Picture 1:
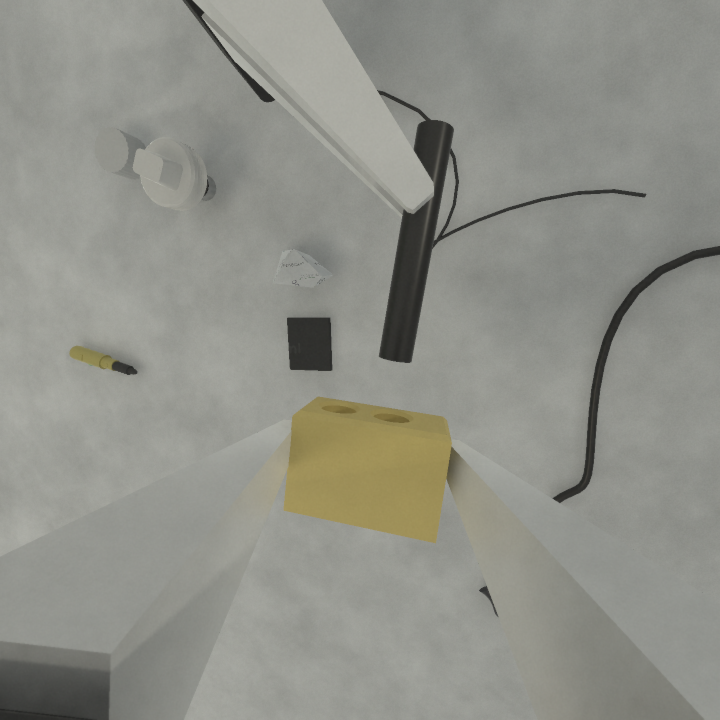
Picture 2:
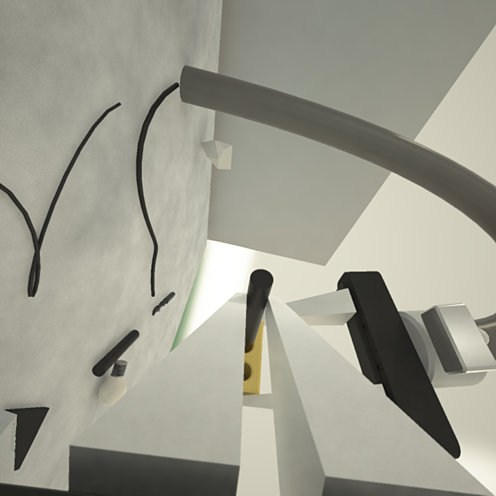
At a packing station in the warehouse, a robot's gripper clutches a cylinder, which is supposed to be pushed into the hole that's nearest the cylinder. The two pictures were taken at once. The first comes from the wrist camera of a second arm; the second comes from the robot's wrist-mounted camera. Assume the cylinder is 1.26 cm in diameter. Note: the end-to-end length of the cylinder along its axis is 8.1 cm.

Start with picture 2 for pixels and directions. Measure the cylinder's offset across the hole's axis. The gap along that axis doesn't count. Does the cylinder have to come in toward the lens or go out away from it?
out
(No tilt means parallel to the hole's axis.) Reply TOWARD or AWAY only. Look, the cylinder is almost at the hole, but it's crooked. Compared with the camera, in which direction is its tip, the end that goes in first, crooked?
TOWARD
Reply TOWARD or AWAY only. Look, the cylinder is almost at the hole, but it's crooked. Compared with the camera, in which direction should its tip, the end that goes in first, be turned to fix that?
AWAY
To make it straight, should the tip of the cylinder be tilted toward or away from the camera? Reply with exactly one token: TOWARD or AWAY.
AWAY
